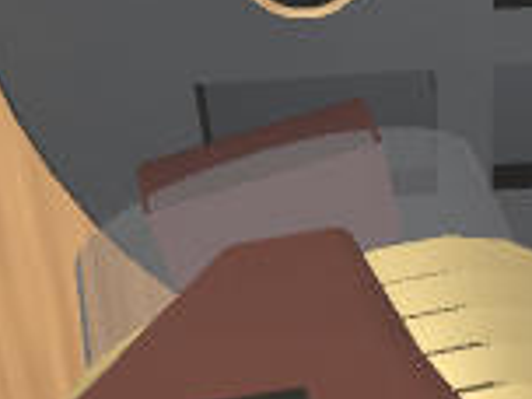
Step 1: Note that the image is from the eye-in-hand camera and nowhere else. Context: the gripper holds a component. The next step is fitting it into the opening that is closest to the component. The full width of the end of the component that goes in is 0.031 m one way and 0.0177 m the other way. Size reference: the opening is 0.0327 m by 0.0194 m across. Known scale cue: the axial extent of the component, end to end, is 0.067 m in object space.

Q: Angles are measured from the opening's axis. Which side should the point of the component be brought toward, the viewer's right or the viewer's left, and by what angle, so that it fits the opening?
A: The viewer's right, 15°
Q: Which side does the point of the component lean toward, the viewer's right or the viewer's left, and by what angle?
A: The viewer's left, 15°
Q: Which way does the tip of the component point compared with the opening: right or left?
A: Left
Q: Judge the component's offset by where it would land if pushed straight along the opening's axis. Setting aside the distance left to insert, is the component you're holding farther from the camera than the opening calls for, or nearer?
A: Farther
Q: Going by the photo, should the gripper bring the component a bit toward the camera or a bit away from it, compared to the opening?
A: A bit toward the camera, 2.6 mm.
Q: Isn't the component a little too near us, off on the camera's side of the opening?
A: No
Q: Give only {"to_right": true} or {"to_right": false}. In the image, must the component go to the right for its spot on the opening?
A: {"to_right": true}
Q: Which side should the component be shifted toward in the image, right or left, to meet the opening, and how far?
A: Right, 7.1 mm
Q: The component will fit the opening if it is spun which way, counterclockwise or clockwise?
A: clockwise
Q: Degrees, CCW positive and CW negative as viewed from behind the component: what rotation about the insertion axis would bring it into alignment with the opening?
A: -8°
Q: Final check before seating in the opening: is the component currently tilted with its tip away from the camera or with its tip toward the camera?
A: It is tilted with its tip 8° toward the camera.
